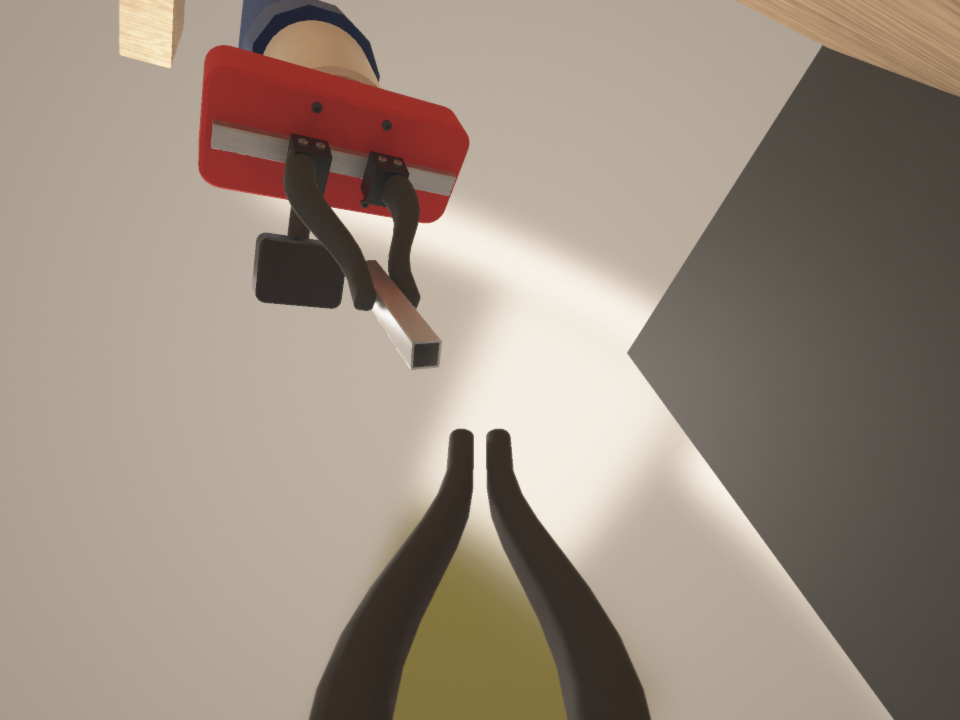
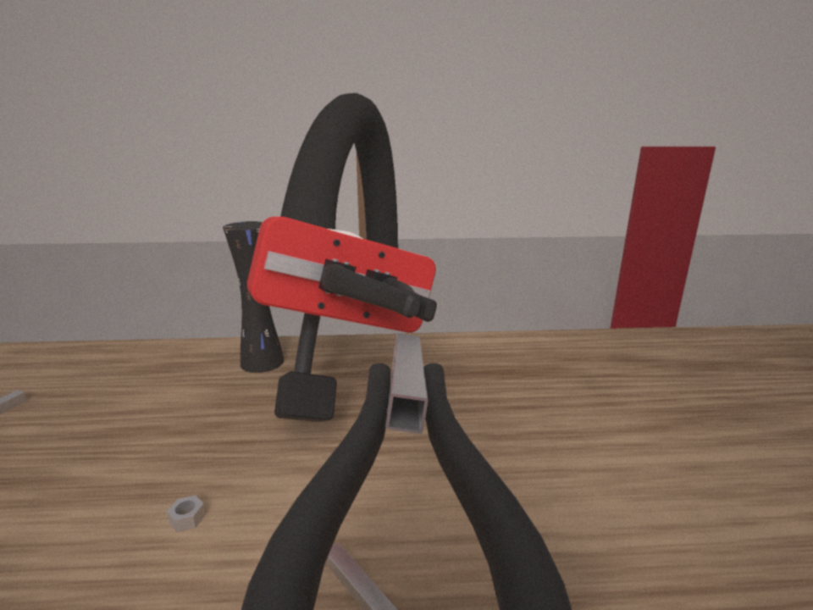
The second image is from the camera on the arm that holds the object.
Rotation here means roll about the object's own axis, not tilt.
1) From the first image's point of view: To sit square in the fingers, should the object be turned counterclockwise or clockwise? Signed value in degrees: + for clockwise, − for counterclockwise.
9

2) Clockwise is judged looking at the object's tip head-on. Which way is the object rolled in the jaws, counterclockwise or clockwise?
counterclockwise

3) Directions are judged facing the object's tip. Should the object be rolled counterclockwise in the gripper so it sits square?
no
